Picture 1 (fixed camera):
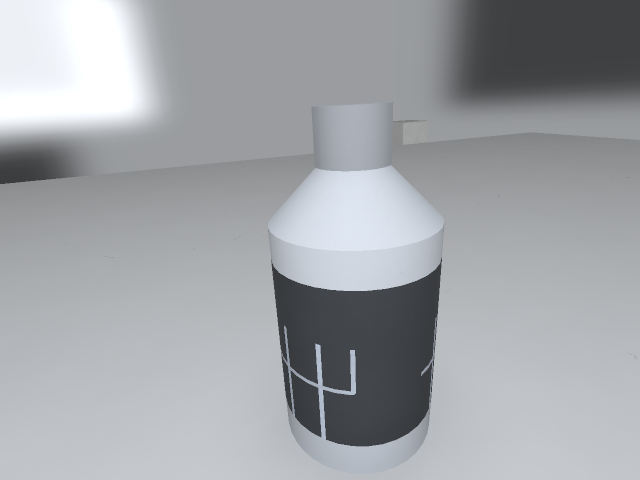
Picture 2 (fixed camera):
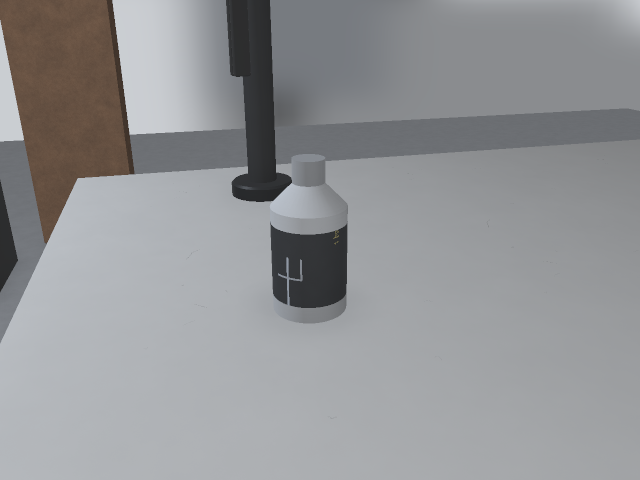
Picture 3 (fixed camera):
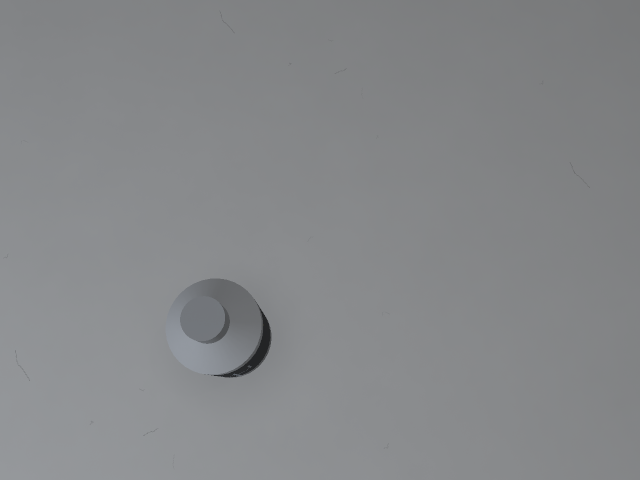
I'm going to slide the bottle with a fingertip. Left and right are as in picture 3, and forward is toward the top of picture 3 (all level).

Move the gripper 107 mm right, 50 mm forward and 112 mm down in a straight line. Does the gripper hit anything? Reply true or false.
false
